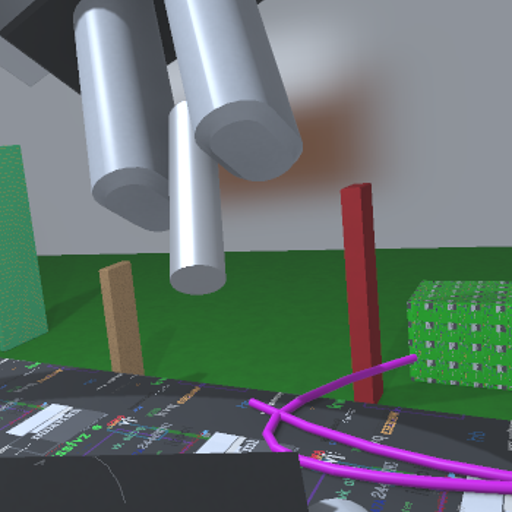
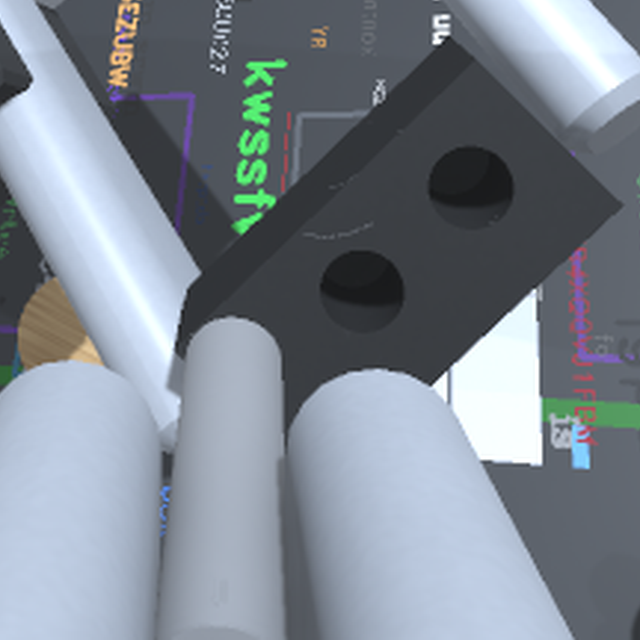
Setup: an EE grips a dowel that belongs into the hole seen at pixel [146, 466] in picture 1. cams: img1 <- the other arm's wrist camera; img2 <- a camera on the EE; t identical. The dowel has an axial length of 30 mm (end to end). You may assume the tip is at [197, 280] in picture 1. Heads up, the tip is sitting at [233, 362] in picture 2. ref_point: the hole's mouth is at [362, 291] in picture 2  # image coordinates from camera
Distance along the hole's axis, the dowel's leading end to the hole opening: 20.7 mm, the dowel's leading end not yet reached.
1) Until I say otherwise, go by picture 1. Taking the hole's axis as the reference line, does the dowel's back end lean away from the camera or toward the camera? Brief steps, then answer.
Tip at [197, 280]
20 mm back along its center line: [193, 163]
If it were straight, that would be at [182, 153]
The difference has a component of 10.1 px away from the camera
At about 4.29 px/mm, that's 10.1 / 4.29 = 2.4 mm
Its back end leans asin(2.4 / 20) = 7° that way, so its tip points toward the camera
Answer: away

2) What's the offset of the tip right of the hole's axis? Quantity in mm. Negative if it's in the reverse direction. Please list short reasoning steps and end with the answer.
Tip at [197, 280], hole at [146, 466]
Gap along the axis ≈ 20.7 mm
Pushed straight in, it lands at [217, 450]
Its miss has a component of 72.6 px right
Scale that way ≈ 8.72 px/mm
Offset = 72.6 / 8.72 = 8.3 mm
Answer: 8.3

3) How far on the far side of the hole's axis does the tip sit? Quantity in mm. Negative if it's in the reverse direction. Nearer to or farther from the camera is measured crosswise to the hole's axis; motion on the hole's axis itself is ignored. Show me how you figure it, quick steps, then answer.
Picture 1: tip at [197, 280], hole at [146, 466]
Picture 2: tip at [233, 362], hole at [362, 291]
Let g be the gap along the axis, d the offset away from picture 1's camera, and s the offset to the right in picture 1
s ≈ 8.3 mm
In picture 1 it looks 21.7 mm out along the axis: 0.99 g - 0.16 d + 0.01 s = 21.7
In picture 2 it looks 3.0 mm out along the axis: 0.33 g + 0.89 d + 0.31 s = 3.0
Solving: g = 20.7 mm, d = -7.2 mm
Answer: -7.2
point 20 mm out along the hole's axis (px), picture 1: [136, 313]
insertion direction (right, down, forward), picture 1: [0.04, 0.88, -0.47]
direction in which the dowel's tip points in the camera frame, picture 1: [-0.05, 0.82, -0.57]
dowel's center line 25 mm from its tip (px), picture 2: [221, 619]
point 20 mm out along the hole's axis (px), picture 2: [384, 386]
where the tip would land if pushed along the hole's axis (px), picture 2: [239, 269]
